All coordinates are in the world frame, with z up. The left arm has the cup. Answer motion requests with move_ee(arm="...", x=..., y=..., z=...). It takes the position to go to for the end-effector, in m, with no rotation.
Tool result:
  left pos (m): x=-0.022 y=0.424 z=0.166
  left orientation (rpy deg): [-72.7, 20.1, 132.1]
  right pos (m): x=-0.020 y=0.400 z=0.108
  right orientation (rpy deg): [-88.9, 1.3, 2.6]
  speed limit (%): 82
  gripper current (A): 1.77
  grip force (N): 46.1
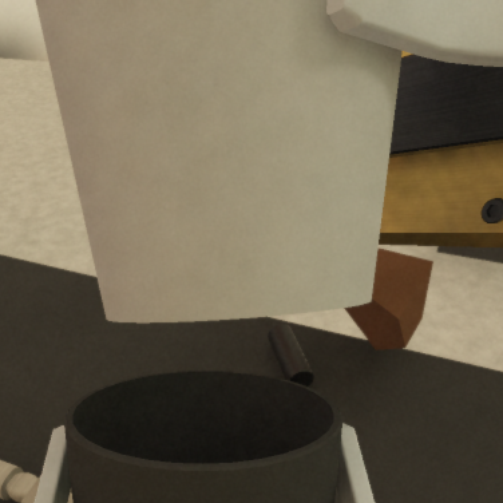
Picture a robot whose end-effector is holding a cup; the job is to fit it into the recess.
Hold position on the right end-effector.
move_ee(arm="right", x=-0.020, y=0.400, z=0.108)
